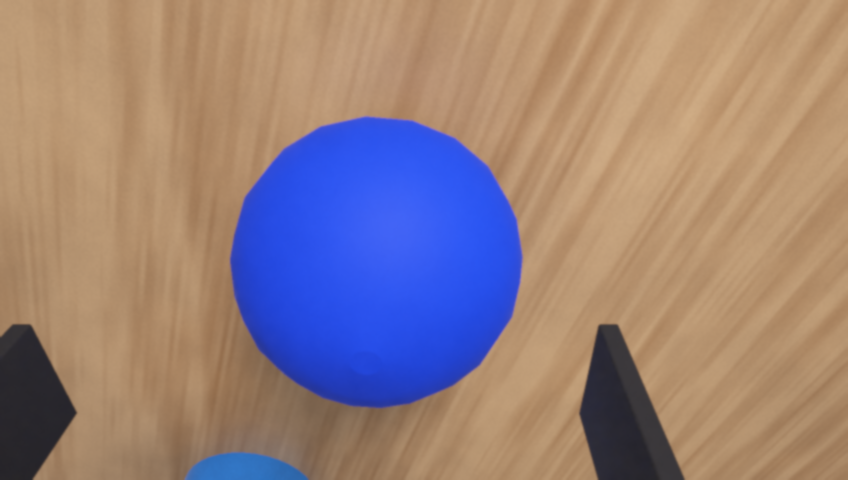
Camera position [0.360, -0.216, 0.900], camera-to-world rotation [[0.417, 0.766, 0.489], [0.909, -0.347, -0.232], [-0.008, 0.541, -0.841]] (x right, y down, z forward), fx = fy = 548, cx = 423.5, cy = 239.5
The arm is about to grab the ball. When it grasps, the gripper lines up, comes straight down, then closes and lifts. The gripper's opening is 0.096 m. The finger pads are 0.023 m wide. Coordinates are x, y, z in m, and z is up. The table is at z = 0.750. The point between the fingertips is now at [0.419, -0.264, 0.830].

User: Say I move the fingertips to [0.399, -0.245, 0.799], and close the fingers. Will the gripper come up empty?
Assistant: Yes.

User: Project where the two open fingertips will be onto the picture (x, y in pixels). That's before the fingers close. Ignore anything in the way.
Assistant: [141, 165] and [615, 163]

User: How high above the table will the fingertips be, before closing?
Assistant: 0.049 m
